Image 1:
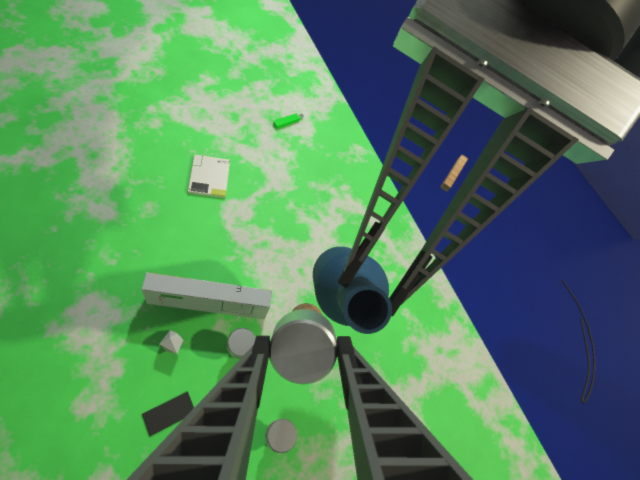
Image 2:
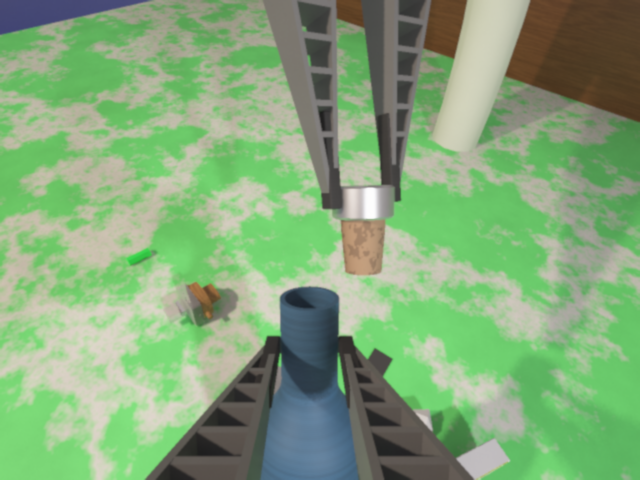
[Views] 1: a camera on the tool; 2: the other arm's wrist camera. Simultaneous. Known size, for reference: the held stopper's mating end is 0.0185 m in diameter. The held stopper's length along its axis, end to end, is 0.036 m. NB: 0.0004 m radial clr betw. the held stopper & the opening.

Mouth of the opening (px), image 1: (367, 309)
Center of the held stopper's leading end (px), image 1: (306, 319)
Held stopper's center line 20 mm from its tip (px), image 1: (304, 336)
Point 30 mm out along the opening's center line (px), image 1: (380, 325)
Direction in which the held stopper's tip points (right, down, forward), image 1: [0.03, -0.15, 0.99]
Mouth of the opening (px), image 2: (309, 297)
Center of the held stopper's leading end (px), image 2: (363, 271)
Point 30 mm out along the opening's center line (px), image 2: (309, 222)
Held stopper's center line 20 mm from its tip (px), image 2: (362, 224)
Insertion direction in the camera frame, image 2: [0.00, 0.96, 0.27]
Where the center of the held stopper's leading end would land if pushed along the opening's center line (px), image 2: (362, 280)
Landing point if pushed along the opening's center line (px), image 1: (306, 317)
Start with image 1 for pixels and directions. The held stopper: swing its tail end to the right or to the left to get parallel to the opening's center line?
Right
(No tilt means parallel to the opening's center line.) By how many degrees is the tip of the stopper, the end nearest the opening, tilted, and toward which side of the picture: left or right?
2° to the right
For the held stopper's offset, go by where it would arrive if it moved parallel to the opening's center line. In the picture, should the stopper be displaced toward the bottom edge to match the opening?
No
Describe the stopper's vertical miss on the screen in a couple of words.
Too far down
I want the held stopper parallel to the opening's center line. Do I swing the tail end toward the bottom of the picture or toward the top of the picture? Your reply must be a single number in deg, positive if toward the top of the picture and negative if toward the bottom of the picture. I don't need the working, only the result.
+7
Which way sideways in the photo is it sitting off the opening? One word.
left
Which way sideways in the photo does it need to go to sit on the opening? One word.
right
